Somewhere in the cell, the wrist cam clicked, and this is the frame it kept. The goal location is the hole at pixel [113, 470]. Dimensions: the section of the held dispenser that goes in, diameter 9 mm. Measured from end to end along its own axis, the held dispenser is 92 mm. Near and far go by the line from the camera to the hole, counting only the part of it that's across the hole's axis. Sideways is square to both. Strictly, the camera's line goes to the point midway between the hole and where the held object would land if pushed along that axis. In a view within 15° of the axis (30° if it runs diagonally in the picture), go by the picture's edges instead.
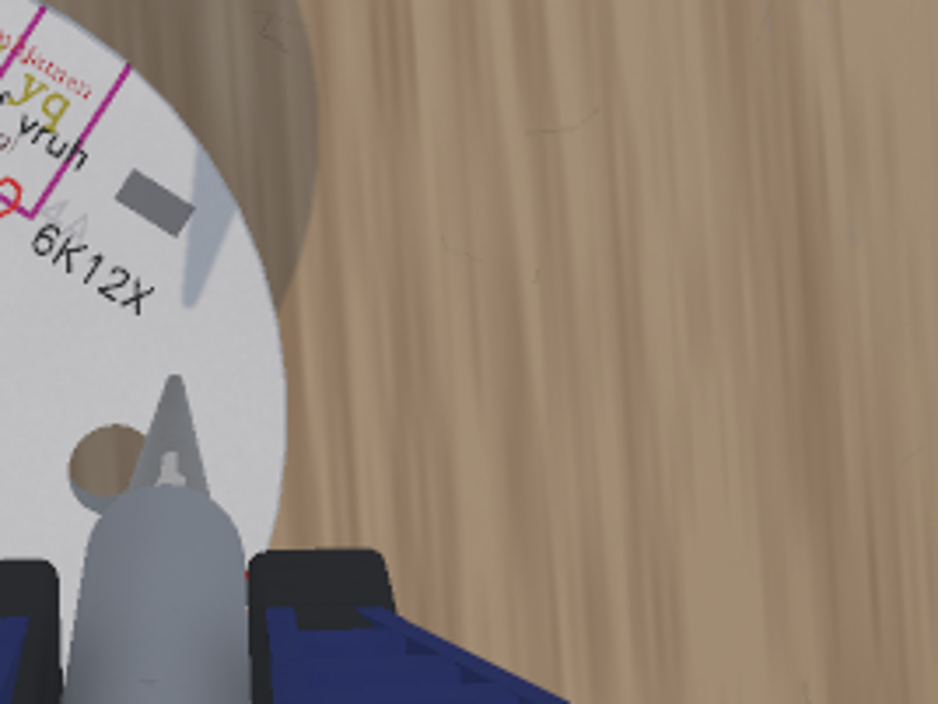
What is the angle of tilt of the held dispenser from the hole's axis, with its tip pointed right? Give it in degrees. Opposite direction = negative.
8

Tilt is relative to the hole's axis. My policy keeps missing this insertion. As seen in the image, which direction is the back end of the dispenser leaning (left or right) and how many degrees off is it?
Left, 8 degrees

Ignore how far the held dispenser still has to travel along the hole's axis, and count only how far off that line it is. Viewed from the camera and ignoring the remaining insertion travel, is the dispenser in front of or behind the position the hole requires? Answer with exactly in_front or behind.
in_front

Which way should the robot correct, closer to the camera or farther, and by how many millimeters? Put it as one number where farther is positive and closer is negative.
+9.6 mm
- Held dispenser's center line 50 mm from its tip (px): (163, 593)
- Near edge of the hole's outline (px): (97, 428)
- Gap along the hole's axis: 10.4 mm
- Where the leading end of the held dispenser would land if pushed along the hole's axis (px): (161, 354)
